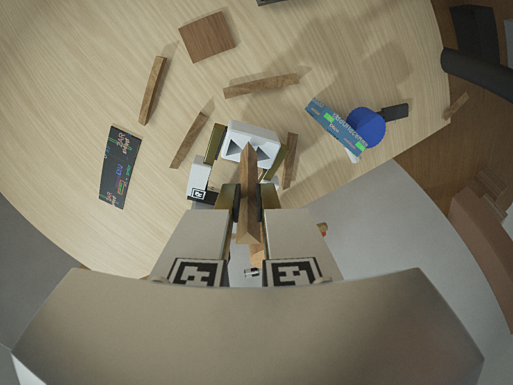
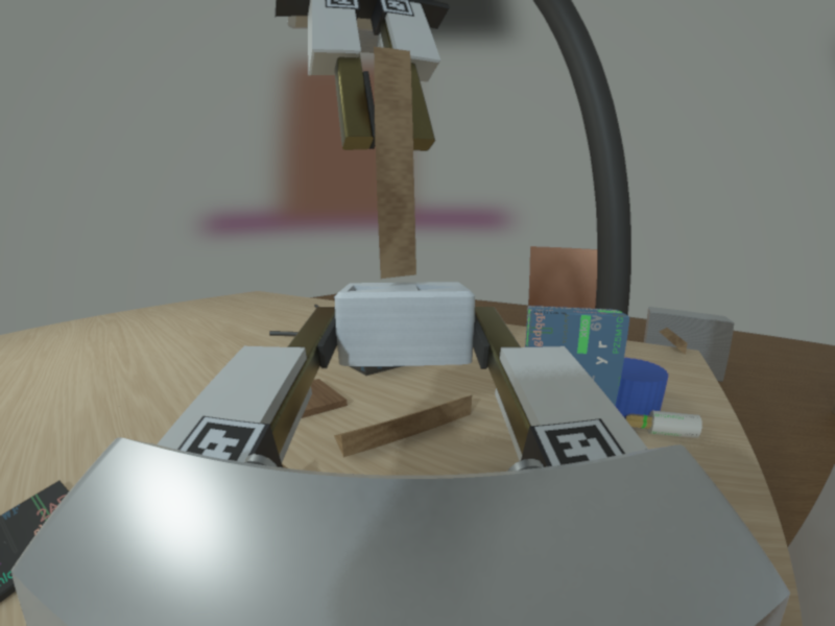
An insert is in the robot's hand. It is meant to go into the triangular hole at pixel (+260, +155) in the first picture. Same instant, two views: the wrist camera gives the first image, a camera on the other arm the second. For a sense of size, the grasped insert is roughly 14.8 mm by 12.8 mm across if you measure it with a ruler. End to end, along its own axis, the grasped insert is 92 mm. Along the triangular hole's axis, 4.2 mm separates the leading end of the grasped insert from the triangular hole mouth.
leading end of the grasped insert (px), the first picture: [248, 149]
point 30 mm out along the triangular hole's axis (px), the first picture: [263, 174]
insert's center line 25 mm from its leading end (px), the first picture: [248, 166]
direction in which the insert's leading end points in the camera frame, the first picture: [-0.01, -0.71, 0.70]
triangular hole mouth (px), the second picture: [430, 287]
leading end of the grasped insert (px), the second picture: [395, 274]
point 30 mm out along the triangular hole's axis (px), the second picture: [430, 208]
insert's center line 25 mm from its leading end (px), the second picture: [392, 211]
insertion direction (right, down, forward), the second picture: [0.01, 0.98, 0.21]
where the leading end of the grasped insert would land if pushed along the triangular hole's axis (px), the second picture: [395, 285]
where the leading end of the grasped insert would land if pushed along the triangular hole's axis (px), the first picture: [248, 147]

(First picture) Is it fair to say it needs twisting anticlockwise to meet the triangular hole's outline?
Yes

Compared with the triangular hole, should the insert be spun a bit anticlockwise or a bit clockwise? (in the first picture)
anticlockwise

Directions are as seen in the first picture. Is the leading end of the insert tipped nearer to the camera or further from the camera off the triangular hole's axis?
nearer

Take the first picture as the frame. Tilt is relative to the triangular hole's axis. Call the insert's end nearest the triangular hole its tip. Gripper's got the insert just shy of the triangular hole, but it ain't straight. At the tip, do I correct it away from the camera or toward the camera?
Away

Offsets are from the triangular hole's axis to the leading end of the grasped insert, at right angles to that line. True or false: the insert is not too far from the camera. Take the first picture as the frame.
True

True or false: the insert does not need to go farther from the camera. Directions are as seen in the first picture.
False

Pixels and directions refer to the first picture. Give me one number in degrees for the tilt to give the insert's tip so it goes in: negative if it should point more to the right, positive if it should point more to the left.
+4°

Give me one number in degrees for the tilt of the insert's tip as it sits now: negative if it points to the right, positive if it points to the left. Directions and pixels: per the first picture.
-4°
